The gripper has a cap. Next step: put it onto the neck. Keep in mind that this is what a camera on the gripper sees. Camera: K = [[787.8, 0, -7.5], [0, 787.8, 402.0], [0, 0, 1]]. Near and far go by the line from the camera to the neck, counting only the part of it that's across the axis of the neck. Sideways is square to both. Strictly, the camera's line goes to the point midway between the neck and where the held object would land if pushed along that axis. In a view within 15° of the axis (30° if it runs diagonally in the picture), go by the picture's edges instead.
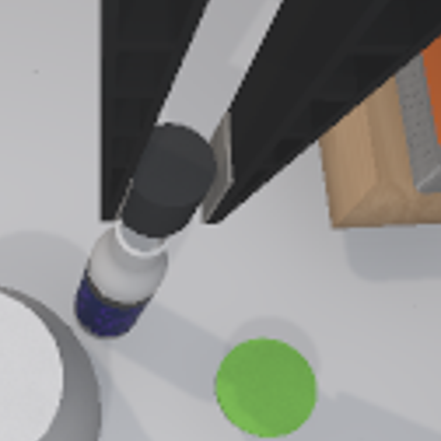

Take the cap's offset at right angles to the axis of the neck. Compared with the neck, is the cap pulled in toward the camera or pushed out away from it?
Pushed out

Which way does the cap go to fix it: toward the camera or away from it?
Toward the camera, 1.7 mm.
